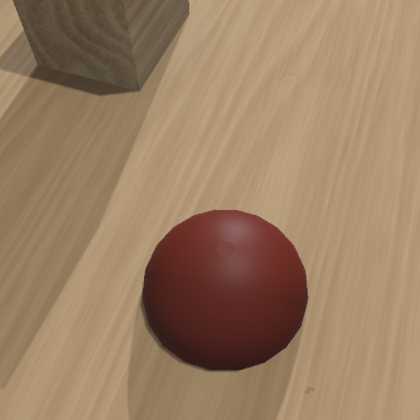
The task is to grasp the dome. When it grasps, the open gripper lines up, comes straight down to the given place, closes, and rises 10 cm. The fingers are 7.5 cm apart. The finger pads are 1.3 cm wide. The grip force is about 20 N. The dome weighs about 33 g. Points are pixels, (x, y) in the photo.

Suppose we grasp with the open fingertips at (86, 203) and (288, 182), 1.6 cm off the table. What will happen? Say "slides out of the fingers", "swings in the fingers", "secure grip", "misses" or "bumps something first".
misses
